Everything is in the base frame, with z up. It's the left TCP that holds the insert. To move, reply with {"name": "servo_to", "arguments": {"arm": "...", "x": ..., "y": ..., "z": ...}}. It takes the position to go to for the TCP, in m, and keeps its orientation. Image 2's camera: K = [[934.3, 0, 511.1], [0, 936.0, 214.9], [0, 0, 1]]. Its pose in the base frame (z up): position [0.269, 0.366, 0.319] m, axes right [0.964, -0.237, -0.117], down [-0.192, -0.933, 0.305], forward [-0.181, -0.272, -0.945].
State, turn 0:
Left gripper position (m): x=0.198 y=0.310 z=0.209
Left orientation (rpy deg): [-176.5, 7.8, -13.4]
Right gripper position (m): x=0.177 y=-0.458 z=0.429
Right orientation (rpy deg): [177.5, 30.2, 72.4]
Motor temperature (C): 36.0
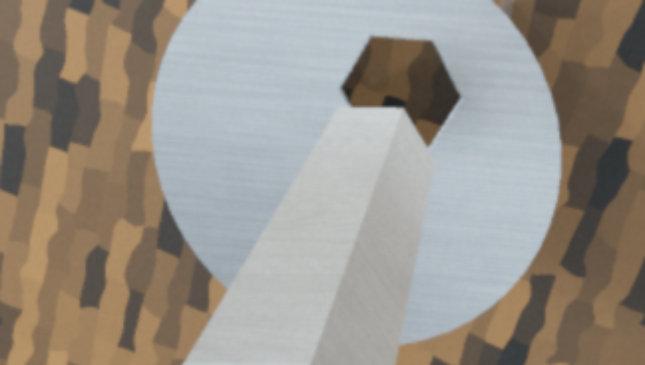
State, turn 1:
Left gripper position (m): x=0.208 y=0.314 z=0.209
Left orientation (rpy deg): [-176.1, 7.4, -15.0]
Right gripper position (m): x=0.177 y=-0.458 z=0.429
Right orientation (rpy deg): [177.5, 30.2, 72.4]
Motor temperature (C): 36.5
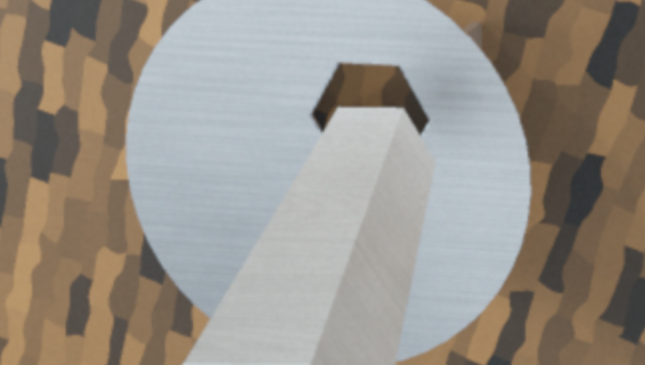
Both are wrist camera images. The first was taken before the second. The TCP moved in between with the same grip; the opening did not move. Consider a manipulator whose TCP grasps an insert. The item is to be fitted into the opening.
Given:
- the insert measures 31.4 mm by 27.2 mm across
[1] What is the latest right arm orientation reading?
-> [177.5, 30.2, 72.4]
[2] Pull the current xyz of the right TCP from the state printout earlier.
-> x=0.177 y=-0.458 z=0.429
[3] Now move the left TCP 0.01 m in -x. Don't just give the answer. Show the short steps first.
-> Now at x=0.208 y=0.314 z=0.209
Move by x=-0.010 y=0.000 z=0.000
x: 0.208 - 0.010 = 0.198
y: 0.314 + 0.000 = 0.314
z: 0.209 + 0.000 = 0.209
=> {"name": "servo_to", "arguments": {"arm": "left", "x": 0.198, "y": 0.314, "z": 0.209}}
